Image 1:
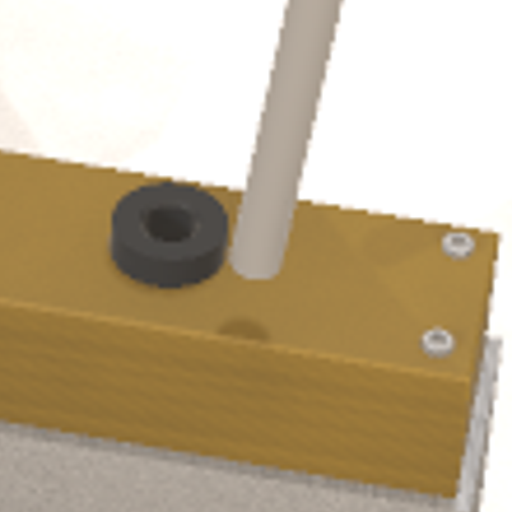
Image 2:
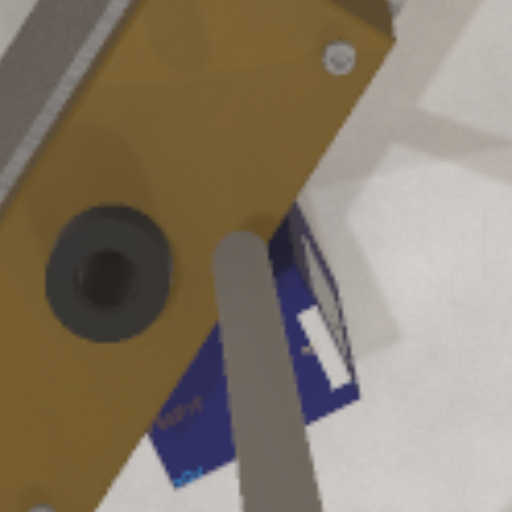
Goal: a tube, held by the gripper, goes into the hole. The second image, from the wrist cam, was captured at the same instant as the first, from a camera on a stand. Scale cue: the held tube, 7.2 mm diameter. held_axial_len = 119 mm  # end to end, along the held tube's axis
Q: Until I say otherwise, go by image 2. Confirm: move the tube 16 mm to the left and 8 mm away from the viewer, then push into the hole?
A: Not yet. Swing the tube's rear end 5 degrees to the left and 5 degrees away from the viewer, pivoting on its leading end. Then make that move, and push it straight in.
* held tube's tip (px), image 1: [255, 260]
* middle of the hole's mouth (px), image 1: [170, 220]
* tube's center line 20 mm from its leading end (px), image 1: [279, 153]
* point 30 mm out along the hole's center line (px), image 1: [183, 50]
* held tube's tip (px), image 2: [240, 259]
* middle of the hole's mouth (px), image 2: [107, 281]
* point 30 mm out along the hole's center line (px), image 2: [77, 391]
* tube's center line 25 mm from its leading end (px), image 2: [253, 334]
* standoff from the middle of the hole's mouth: 6 mm
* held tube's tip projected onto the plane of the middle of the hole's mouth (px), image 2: [242, 241]
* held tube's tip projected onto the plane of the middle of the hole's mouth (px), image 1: [252, 293]
